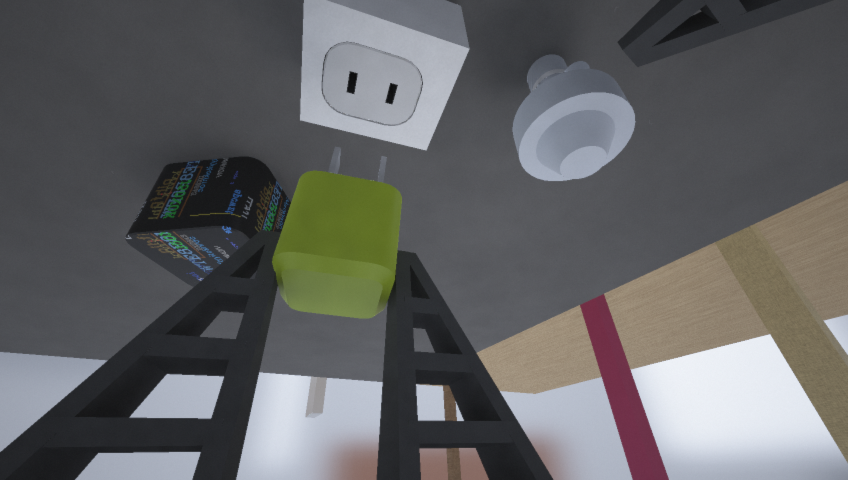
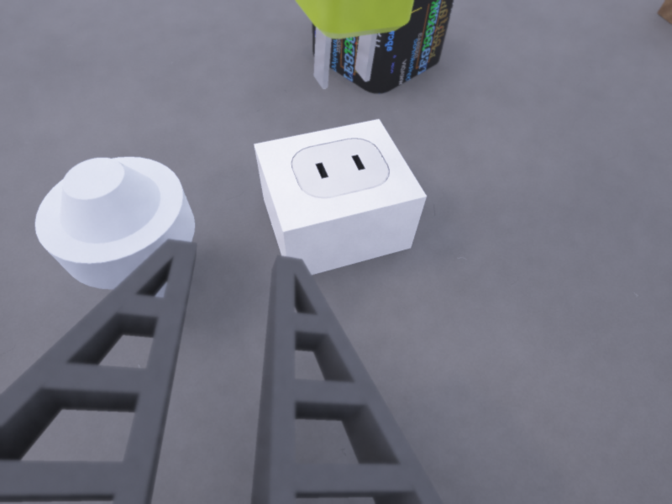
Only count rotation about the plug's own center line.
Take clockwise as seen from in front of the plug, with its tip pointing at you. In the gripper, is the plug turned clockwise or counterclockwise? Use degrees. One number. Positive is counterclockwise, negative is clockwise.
-5.0
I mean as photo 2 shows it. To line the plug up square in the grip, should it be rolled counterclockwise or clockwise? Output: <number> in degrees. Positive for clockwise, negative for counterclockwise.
5.0
